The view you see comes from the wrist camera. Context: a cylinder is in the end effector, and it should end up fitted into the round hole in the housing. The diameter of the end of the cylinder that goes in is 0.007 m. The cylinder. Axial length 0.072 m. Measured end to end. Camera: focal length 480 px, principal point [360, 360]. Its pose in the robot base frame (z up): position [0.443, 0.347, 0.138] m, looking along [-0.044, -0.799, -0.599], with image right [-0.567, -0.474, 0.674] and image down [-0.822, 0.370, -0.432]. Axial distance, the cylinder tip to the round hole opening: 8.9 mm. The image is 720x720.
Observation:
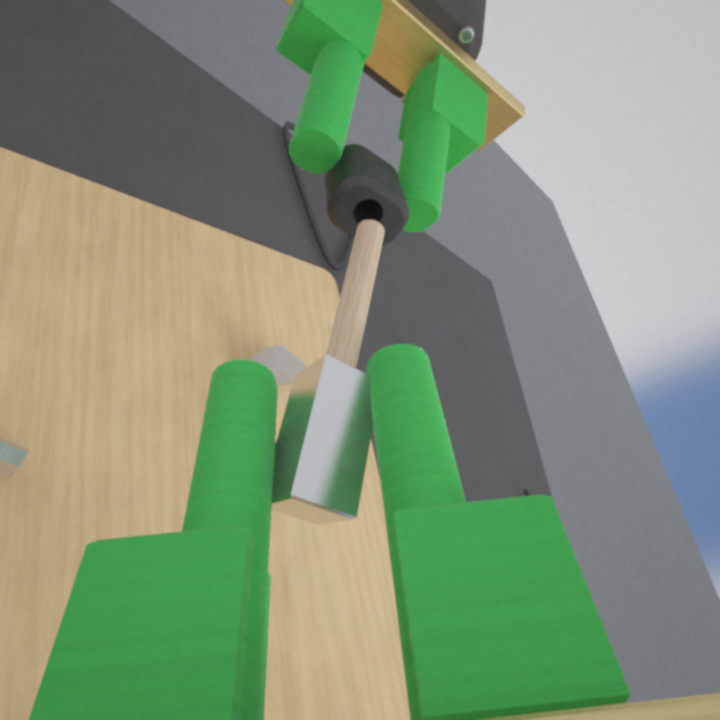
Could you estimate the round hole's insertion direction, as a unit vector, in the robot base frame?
[0.59, -0.79, -0.18]
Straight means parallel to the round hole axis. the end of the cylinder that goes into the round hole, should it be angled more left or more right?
left
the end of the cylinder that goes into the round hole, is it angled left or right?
right
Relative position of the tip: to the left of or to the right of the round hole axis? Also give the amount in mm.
0 mm
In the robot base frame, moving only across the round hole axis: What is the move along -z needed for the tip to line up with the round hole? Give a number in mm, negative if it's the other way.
0
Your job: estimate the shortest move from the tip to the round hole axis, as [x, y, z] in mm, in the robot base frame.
[-0.1, -0.1, 0.1]
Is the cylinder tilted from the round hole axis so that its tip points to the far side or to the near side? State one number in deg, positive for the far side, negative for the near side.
-12
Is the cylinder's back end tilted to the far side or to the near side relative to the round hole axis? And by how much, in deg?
12° to the far side
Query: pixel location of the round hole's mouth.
[368, 213]
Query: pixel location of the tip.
[370, 230]
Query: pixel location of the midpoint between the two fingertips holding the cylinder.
[321, 377]
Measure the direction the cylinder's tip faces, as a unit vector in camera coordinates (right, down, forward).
[0.17, -0.84, 0.51]
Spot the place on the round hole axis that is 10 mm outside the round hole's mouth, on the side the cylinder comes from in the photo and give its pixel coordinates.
[371, 232]
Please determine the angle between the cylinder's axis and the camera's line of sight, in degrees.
45
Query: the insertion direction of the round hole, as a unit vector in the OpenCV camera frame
[-0.08, -0.70, 0.71]
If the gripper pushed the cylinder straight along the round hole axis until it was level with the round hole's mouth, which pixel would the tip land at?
[367, 213]
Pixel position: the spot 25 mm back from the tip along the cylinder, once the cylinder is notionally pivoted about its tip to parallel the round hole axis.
[381, 287]
